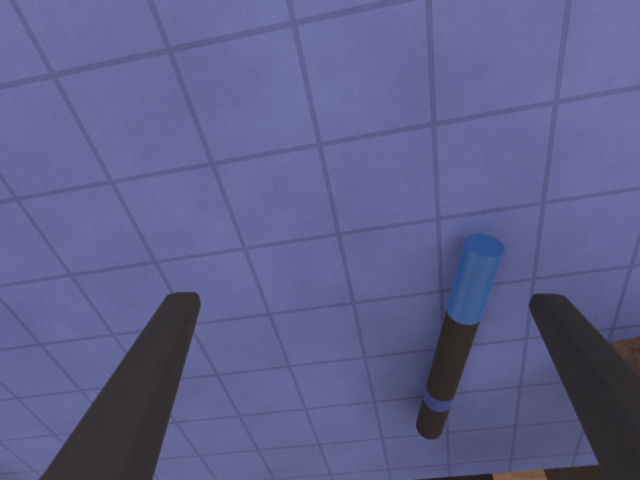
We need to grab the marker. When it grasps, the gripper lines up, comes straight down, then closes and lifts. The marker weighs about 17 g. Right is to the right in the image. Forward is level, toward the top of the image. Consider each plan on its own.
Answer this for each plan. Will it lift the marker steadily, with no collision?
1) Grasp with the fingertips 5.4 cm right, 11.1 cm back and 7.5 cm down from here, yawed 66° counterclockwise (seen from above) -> No.
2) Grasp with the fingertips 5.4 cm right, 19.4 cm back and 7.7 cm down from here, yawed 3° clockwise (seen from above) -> No.
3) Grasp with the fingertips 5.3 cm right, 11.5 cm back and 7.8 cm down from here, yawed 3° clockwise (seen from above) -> Yes.
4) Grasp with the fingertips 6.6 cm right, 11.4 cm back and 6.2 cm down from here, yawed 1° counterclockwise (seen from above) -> No.
